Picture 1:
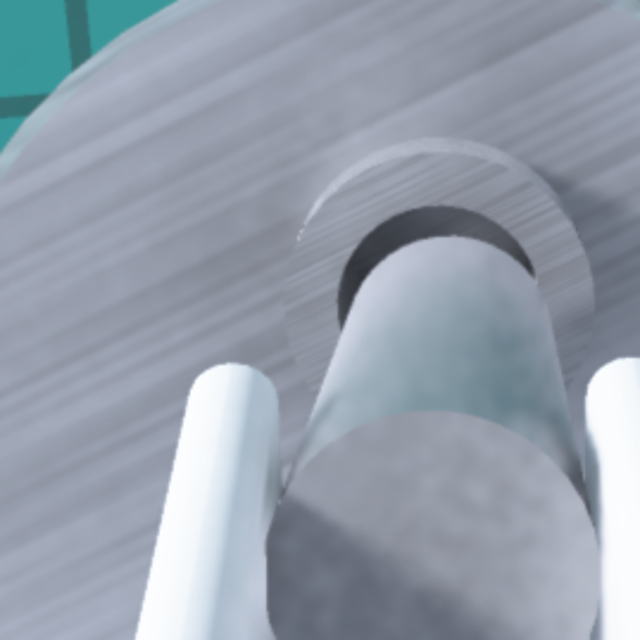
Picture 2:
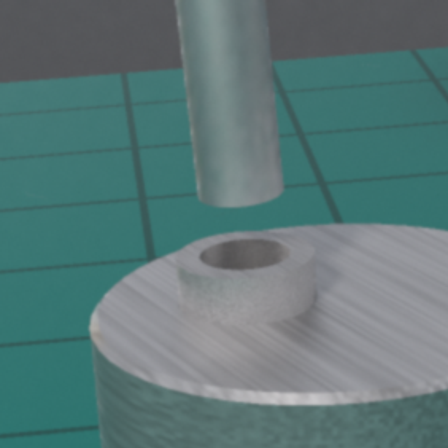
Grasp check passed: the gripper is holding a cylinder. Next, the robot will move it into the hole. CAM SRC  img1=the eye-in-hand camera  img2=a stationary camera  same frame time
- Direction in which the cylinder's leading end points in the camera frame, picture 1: [0.01, -0.08, 1.00]
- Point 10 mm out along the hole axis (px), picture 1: (438, 337)
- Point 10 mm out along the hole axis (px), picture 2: (241, 195)
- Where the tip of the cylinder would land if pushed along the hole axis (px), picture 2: (244, 252)

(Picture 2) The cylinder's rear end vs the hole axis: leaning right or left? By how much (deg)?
2° left

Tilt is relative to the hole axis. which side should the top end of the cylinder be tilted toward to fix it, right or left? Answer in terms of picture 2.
right
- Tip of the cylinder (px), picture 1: (449, 337)
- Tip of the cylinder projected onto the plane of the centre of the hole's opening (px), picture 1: (449, 304)
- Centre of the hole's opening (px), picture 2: (245, 254)
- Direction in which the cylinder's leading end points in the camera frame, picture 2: [0.10, 0.91, 0.41]
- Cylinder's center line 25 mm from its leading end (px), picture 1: (443, 425)
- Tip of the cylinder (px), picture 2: (240, 192)

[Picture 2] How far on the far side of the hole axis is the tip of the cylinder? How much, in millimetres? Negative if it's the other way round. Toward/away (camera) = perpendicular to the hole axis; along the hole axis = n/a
0.7

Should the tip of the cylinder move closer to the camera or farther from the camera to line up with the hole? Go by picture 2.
Closer

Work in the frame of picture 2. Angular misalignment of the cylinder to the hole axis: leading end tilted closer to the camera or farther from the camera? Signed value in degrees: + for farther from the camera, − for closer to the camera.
1
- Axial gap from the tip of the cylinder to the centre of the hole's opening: 10.2 mm
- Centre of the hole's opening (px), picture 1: (439, 305)
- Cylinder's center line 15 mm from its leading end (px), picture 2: (231, 102)

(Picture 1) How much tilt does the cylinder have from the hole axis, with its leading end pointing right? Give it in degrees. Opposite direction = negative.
1
